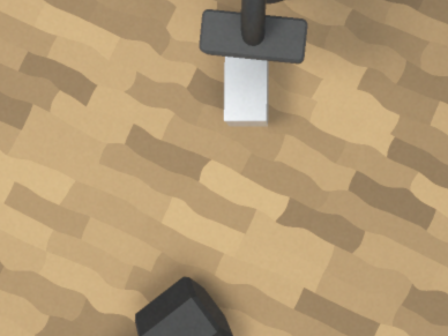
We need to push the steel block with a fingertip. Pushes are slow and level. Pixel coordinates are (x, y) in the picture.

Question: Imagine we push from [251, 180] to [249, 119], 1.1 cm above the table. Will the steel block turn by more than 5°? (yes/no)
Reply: no
